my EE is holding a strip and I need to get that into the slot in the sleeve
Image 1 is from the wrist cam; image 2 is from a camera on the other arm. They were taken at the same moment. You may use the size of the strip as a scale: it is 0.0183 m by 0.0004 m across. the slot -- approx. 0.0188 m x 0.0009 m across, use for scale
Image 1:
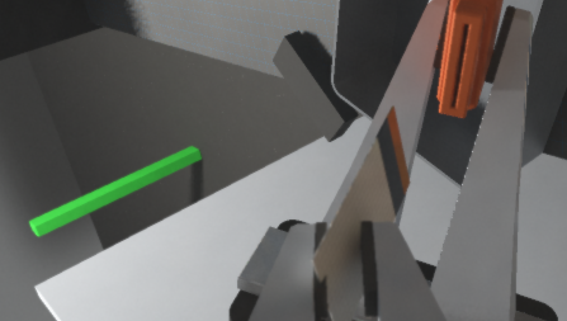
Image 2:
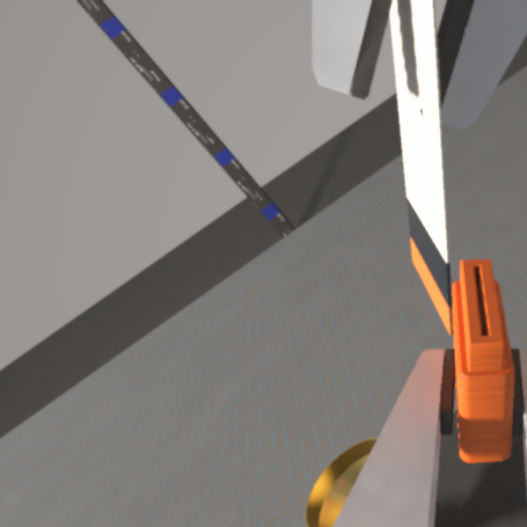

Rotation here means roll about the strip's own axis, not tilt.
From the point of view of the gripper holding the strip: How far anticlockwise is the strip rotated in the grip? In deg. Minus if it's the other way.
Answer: 12

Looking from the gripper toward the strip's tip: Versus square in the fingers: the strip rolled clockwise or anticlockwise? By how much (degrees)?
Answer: anticlockwise, 12 degrees

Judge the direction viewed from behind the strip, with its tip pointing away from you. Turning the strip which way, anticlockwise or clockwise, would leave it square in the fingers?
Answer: clockwise

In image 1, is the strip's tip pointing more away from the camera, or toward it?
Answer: away
